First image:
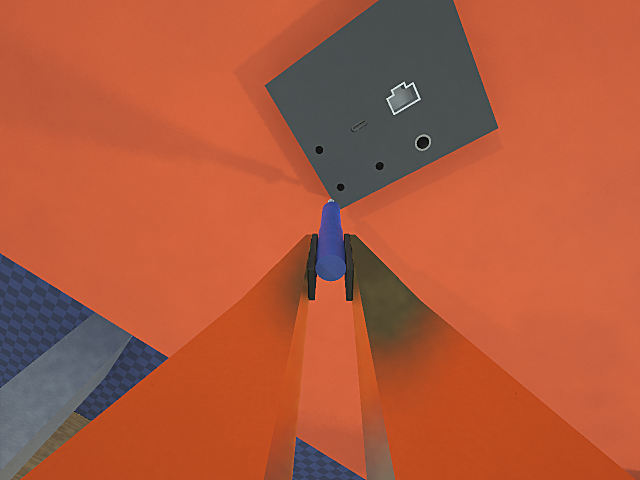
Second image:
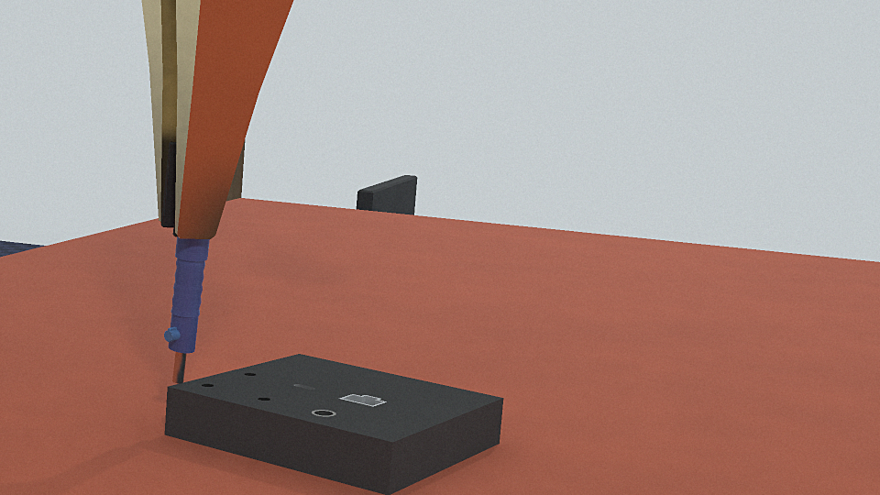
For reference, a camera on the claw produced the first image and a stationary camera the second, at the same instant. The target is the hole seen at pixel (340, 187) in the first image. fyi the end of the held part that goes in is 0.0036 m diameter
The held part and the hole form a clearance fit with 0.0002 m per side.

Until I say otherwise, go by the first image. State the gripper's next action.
Swing the held part's back end 5° left and 2° away from the camera, pivoting on its tip. Shift the held part 3 mm right and 9 mm towards the camera. Then slide it straight in.
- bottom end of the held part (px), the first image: (331, 202)
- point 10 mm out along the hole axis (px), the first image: (339, 192)
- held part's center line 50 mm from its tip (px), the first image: (330, 240)
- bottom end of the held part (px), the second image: (177, 381)
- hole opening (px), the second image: (207, 385)
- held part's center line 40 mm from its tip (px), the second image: (190, 263)
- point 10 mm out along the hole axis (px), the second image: (209, 355)
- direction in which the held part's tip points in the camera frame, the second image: [-0.14, 0.97, 0.20]
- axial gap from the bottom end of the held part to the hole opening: 0 mm
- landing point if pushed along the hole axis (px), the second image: (177, 382)
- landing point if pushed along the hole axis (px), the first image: (331, 201)

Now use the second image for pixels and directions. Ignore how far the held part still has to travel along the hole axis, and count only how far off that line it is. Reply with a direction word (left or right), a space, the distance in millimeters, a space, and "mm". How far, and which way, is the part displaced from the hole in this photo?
left 10 mm

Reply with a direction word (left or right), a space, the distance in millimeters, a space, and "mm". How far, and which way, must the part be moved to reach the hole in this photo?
right 10 mm

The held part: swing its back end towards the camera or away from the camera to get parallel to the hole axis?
away
